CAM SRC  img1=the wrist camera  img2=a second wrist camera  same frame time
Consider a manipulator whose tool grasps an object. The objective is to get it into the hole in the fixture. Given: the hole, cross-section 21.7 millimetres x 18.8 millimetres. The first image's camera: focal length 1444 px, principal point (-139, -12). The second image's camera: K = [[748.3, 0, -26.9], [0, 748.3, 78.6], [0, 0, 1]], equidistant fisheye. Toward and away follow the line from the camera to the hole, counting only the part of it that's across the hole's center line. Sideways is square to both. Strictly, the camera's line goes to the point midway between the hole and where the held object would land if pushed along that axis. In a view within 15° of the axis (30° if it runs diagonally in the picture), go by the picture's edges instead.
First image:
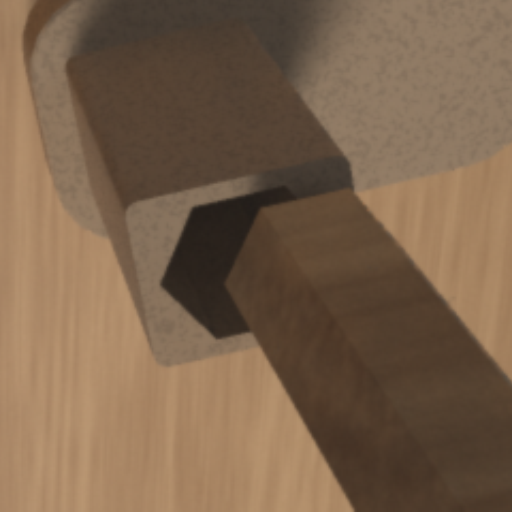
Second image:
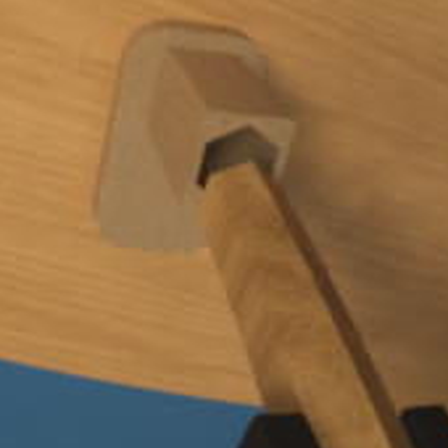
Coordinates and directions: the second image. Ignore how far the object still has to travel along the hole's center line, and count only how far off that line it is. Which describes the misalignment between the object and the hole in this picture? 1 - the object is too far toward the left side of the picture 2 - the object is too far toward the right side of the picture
1
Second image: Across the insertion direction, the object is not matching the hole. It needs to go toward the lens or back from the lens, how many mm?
Toward the lens, 5.2 mm.
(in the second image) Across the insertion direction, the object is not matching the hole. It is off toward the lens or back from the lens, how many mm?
Back from the lens, 5.2 mm.
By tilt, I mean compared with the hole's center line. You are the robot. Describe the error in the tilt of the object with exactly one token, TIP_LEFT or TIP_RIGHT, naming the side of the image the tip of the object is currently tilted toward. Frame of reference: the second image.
TIP_RIGHT
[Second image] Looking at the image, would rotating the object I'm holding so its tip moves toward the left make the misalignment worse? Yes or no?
No
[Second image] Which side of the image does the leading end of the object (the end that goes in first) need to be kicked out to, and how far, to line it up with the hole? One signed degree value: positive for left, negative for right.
2°
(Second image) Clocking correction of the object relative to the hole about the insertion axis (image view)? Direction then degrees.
CCW 2 deg
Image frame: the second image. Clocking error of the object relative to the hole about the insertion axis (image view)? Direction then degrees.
CW 2 deg
